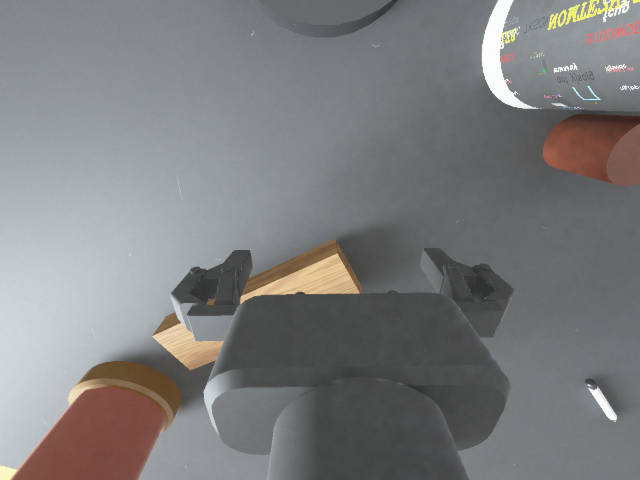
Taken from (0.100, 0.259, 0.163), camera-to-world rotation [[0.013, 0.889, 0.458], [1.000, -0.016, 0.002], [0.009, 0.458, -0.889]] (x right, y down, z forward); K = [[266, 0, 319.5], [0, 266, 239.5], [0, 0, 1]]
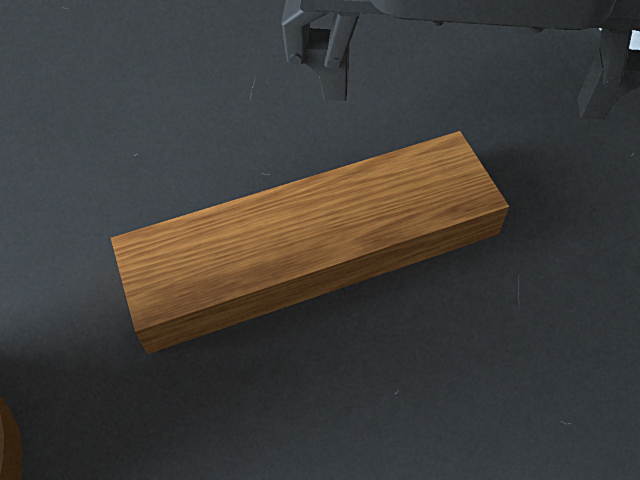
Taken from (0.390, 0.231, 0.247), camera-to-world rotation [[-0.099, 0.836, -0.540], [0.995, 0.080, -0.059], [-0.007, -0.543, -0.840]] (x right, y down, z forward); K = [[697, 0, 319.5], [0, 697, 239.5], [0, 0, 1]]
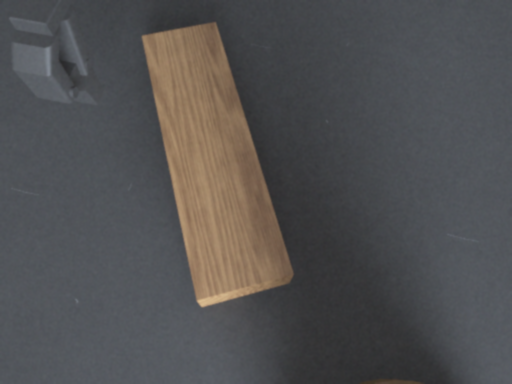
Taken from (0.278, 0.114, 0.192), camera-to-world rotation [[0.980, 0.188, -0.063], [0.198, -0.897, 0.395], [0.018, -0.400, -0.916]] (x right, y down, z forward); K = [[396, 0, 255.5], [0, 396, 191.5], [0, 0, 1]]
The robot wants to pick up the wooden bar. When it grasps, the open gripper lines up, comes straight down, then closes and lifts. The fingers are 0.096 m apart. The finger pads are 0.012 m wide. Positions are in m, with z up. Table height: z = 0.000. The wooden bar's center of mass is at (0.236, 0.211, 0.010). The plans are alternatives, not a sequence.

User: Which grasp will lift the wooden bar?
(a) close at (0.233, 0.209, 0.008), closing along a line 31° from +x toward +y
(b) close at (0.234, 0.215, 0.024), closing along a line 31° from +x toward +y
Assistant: (a)

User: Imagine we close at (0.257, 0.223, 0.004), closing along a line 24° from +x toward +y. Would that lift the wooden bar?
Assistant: Yes

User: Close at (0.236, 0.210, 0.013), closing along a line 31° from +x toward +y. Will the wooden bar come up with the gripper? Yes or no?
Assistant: Yes

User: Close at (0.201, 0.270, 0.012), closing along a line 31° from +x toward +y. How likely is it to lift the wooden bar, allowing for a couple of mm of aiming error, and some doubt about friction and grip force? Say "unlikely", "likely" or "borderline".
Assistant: likely

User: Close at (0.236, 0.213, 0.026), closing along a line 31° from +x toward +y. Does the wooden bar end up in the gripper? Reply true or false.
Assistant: false

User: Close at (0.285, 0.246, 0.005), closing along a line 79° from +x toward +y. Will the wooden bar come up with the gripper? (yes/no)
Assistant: no

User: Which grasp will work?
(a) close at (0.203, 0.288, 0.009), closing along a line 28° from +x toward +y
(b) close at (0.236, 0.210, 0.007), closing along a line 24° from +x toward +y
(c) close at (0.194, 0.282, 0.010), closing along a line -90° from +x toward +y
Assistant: (b)

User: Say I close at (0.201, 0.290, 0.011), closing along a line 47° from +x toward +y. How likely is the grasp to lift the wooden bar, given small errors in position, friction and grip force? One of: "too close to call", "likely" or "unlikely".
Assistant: unlikely

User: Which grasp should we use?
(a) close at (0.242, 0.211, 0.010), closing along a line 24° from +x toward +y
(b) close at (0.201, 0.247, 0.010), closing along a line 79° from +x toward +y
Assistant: (a)
